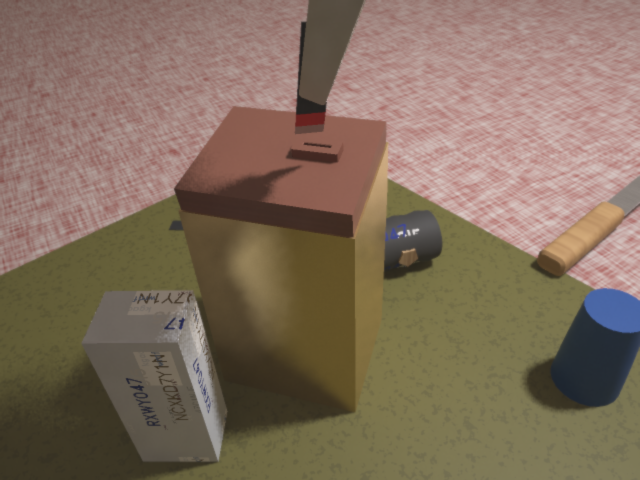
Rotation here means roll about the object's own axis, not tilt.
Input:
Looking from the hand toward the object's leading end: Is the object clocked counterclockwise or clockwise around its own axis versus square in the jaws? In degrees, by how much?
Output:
28.0° counterclockwise

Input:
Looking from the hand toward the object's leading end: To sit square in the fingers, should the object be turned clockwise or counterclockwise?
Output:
clockwise
